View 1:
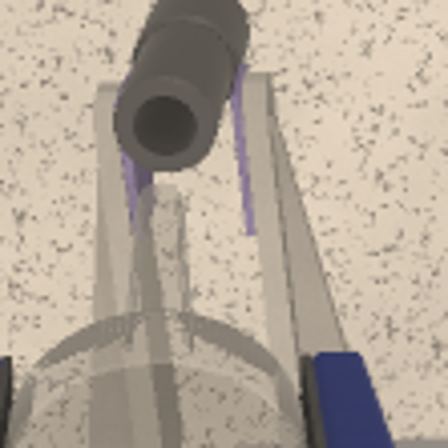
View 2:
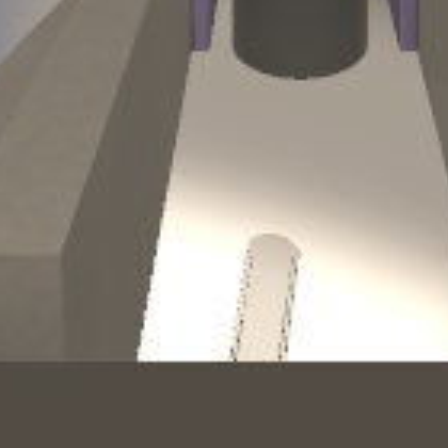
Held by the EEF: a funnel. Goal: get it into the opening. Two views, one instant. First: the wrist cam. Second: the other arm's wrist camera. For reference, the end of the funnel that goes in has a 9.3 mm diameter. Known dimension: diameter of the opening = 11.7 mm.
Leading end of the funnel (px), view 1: (160, 203)
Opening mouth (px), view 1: (164, 126)
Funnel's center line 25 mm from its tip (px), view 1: (159, 283)
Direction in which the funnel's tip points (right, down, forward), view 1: [-0.08, -0.34, 0.94]
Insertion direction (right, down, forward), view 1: [0.05, -0.33, 0.94]
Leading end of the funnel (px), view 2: (273, 250)
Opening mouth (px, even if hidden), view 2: (299, 44)
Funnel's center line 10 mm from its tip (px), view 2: (264, 314)
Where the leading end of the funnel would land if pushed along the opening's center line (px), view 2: (273, 46)
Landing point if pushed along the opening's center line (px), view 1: (185, 126)
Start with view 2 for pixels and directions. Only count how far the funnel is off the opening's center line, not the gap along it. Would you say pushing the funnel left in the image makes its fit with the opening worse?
Yes
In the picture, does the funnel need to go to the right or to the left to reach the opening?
It needs to go to the right.
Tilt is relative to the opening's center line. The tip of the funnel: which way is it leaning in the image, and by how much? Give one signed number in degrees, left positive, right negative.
-7.6°
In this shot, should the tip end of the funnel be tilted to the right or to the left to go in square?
It should be tilted to the left.
